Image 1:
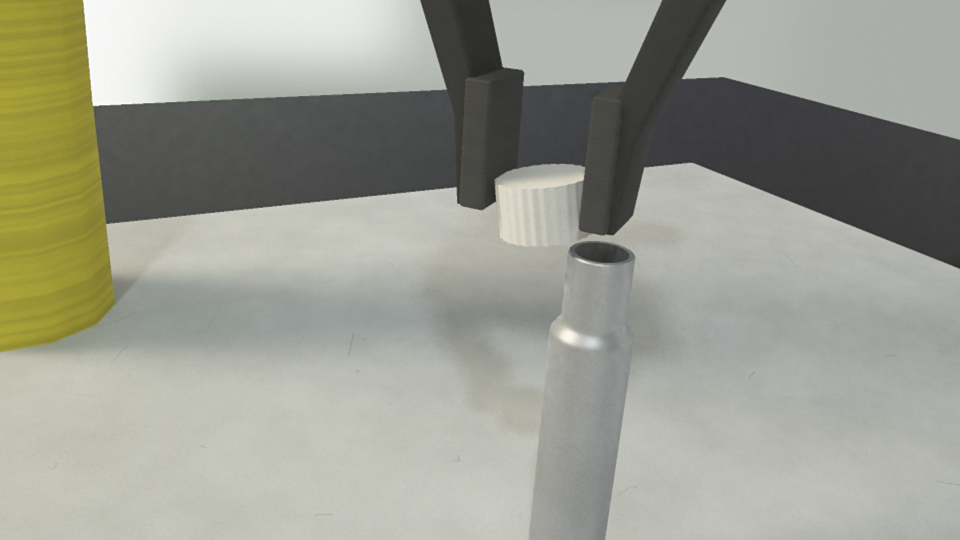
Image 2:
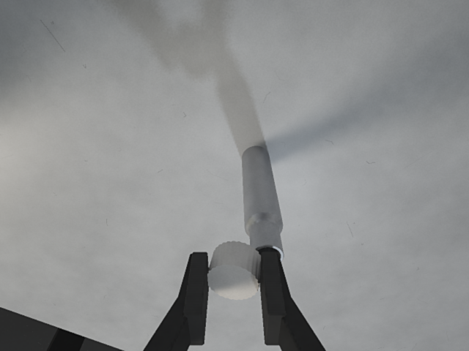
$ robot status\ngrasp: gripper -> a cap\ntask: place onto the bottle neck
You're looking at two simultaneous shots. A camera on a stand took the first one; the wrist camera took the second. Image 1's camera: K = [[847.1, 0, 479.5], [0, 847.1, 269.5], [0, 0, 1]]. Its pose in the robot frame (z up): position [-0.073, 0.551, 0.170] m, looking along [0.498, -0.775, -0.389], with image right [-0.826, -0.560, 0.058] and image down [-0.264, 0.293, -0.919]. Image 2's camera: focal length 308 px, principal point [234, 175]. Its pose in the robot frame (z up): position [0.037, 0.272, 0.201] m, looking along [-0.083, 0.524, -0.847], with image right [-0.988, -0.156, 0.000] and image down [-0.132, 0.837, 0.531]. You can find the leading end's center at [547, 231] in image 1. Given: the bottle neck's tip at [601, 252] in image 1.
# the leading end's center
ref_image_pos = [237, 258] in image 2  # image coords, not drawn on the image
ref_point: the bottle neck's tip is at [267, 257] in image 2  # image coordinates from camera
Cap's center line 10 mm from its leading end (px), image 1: [544, 191]
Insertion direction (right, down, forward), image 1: [-0.06, 0.92, 0.39]
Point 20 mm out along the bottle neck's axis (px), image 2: [271, 292]
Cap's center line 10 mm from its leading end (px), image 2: [233, 276]
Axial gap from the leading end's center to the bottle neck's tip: 0.002 m
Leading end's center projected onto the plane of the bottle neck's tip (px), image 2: [237, 255]
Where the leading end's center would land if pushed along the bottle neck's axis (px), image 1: [546, 239]

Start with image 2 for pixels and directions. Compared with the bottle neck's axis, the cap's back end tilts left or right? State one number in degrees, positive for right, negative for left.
-10

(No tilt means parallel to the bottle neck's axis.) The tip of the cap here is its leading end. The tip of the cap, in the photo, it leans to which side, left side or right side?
right

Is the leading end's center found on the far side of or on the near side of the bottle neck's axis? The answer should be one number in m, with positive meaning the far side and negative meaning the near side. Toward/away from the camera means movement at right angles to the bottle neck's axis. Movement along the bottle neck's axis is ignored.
-0.002

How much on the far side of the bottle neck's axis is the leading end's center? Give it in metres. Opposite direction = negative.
-0.002
